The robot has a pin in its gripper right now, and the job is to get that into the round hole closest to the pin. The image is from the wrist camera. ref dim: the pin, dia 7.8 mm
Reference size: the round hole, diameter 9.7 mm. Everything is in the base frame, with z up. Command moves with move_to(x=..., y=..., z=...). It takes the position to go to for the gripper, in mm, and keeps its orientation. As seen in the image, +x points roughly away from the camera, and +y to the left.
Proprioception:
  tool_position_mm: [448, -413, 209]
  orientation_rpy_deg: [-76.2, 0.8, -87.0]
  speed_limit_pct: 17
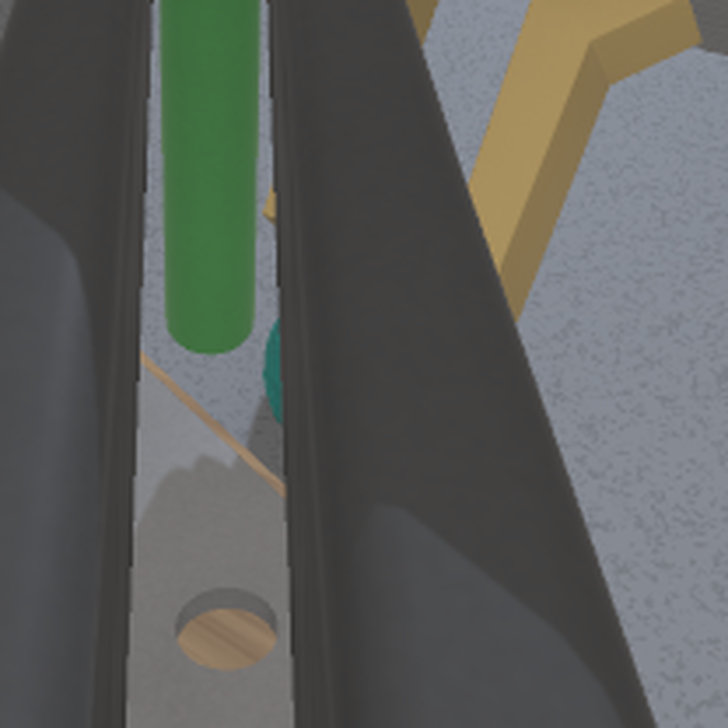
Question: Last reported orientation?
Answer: [-76.2, 0.8, -87.0]

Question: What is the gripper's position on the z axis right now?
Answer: 209

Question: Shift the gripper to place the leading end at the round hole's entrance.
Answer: move_to(x=448, y=-414, z=174)
